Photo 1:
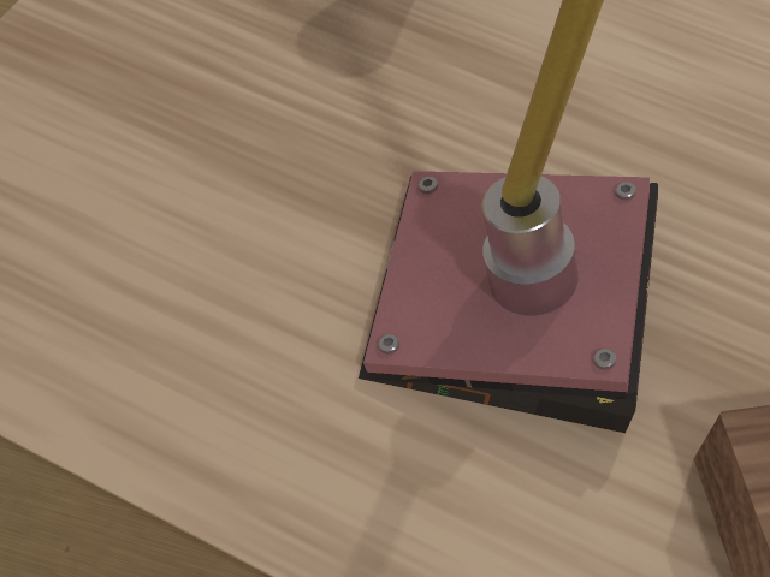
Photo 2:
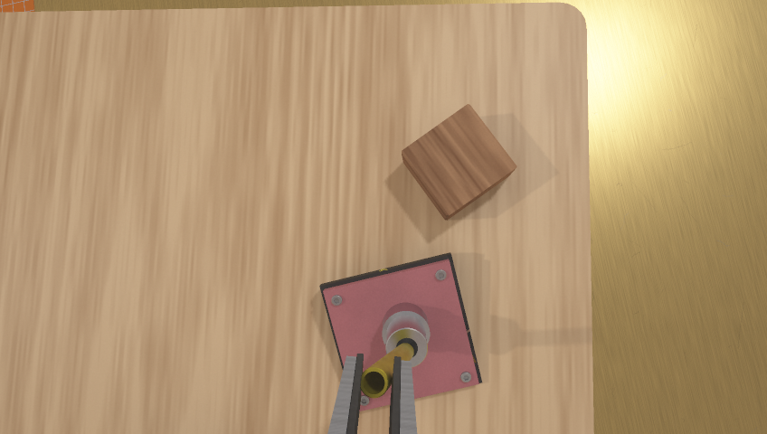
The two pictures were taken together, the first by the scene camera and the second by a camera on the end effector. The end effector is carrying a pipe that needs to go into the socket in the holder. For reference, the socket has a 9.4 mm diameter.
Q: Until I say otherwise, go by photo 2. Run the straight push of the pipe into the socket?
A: No. Swing the pipe's tail end 5° right and 18° away from the camera, pivoting on its leading end. Move the pipe 1 mm right and 1 mm toward the camera. Then guide it straight in.
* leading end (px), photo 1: (517, 194)
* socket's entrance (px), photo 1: (520, 201)
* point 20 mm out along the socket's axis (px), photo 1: (510, 141)
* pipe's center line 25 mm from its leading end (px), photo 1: (542, 119)
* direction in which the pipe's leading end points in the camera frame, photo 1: [-0.12, 0.56, 0.82]
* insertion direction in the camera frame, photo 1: [0.20, 0.59, 0.79]
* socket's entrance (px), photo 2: (406, 348)
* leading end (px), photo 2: (405, 351)
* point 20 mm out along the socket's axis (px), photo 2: (408, 368)
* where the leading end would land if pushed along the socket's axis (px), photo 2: (405, 350)
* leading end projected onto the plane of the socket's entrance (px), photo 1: (517, 198)
